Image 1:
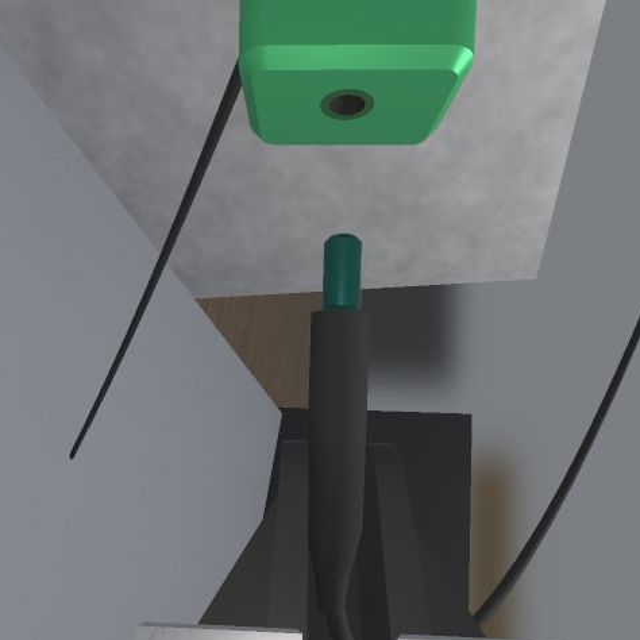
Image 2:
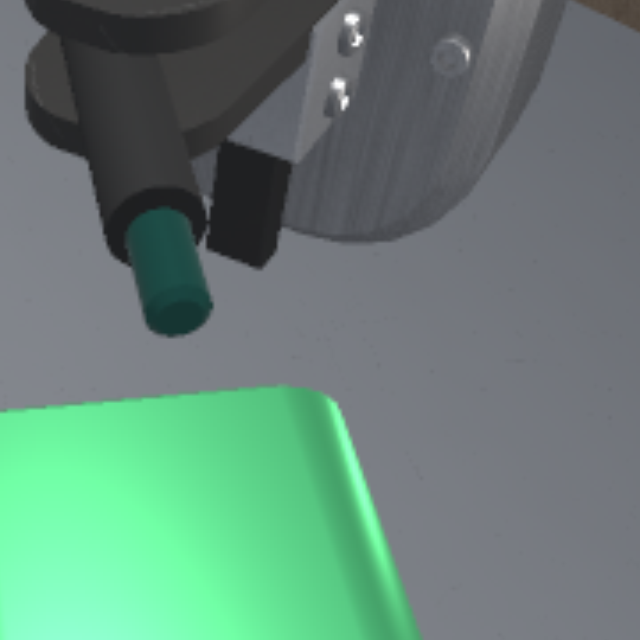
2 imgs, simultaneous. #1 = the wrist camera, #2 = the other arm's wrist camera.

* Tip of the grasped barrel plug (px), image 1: [343, 237]
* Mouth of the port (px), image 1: [347, 105]
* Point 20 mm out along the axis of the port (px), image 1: [342, 234]
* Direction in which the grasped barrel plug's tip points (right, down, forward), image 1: [0.02, -1.00, -0.06]
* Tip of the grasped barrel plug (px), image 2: [180, 318]
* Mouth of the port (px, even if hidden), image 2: [144, 550]
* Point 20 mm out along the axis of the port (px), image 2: [101, 342]
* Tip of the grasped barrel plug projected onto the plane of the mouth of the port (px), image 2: [240, 545]
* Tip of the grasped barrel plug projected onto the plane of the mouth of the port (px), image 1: [348, 78]
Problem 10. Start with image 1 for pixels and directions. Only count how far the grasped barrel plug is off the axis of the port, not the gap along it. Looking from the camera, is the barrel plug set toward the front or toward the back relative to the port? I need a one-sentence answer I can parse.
It is set toward the front.
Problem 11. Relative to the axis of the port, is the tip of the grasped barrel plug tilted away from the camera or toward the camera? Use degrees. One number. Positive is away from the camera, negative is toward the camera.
0
